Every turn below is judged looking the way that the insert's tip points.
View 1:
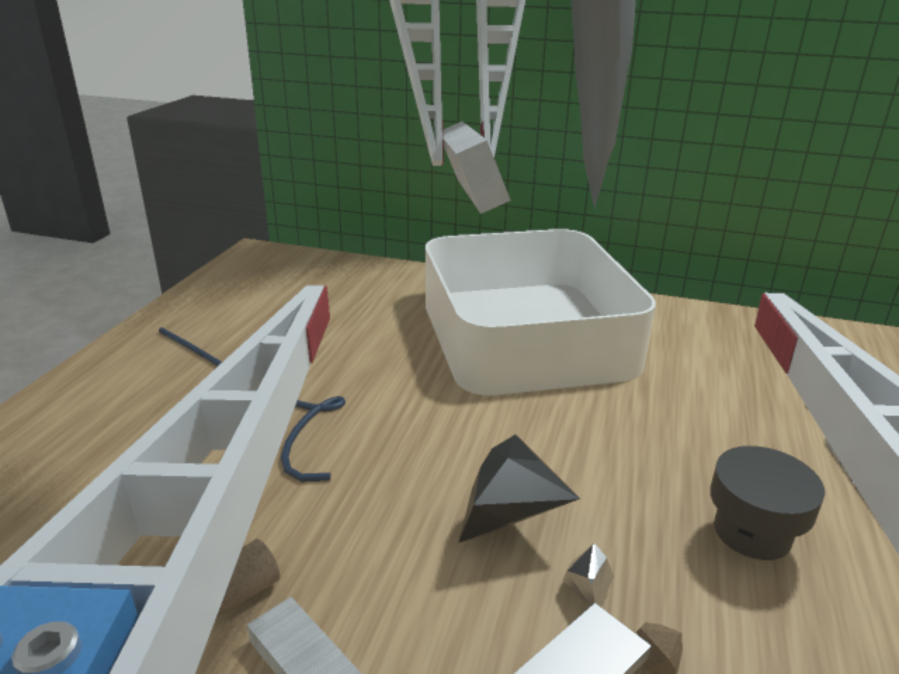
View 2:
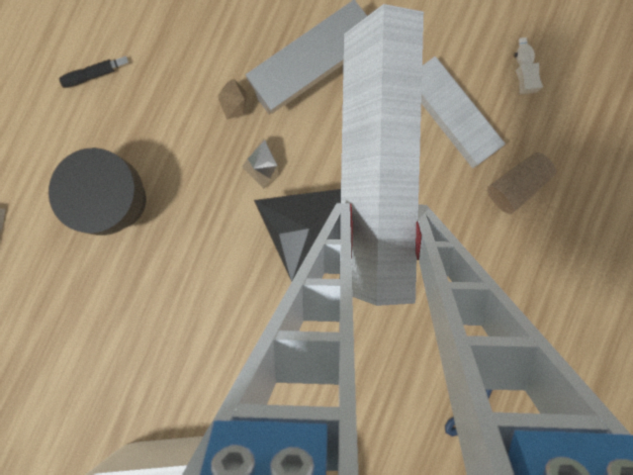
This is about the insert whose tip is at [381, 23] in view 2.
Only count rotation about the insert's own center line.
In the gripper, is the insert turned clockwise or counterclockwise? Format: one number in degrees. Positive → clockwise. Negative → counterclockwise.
24
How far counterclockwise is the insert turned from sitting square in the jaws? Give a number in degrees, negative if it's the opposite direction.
-24
